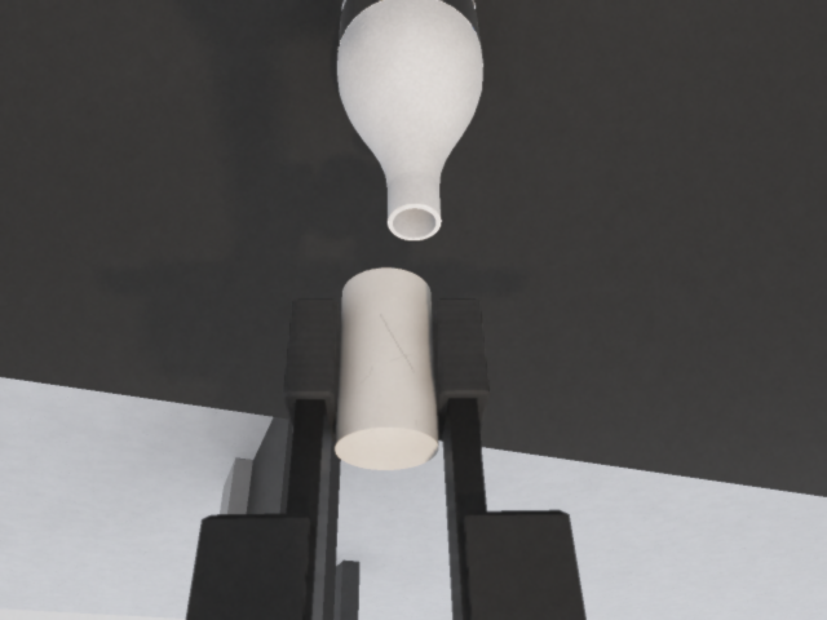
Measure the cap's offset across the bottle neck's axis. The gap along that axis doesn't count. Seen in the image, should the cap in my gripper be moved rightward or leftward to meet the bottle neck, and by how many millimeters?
Rightward, 6 mm

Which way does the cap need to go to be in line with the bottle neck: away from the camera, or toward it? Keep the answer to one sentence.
It needs to go toward the camera.
